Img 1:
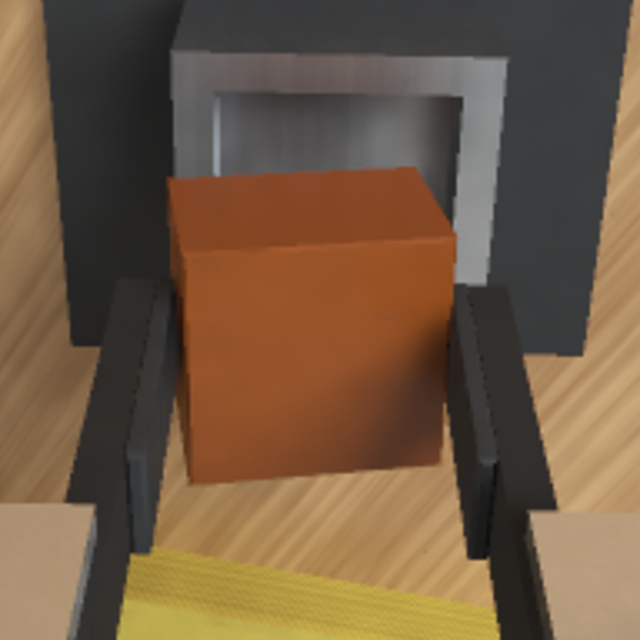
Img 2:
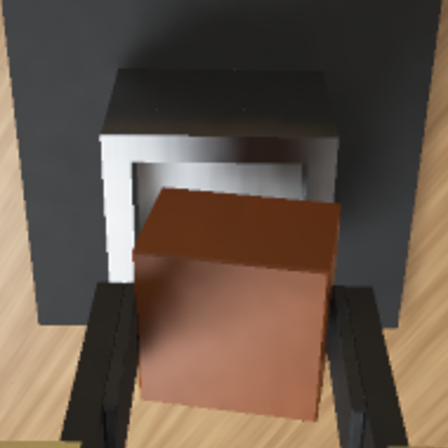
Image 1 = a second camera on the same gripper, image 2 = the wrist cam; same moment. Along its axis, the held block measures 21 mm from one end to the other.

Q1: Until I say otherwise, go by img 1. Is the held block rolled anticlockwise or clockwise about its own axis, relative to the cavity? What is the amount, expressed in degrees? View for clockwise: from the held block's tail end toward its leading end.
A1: 0.0°
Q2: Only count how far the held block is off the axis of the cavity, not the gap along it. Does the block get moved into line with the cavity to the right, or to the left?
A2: right
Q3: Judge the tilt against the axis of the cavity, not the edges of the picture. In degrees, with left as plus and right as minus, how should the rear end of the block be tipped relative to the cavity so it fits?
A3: +9.9°
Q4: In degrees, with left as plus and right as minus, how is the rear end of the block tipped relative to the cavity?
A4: -9.9°
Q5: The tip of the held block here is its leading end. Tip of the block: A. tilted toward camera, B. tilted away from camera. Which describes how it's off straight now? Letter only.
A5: B
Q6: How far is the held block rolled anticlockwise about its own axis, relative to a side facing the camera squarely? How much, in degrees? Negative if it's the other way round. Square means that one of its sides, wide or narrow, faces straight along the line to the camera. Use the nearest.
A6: -16.8
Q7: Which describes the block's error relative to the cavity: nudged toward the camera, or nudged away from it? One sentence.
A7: It's nudged away from the camera.
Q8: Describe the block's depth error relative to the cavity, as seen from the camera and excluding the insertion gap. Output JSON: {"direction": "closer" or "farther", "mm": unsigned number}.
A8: {"direction": "farther", "mm": 3.1}
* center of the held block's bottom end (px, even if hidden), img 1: (291, 282)
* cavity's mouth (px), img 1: (334, 206)
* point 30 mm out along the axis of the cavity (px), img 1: (336, 321)
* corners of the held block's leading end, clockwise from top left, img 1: (170, 180), (410, 168), (400, 374), (178, 390)
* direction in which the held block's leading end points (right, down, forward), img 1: [-0.16, -0.47, 0.87]
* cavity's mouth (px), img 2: (218, 240)
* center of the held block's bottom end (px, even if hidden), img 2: (248, 269)
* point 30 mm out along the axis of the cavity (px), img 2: (217, 330)
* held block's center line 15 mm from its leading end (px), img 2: (234, 319)
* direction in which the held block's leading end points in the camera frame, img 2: [0.17, -0.57, 0.80]
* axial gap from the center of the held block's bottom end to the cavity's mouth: 15.5 mm
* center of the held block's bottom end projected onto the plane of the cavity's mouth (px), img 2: (247, 226)
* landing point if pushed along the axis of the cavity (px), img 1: (294, 226)
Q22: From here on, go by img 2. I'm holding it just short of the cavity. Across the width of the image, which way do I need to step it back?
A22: To the left.
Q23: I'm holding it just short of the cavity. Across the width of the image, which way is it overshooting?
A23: To the right.
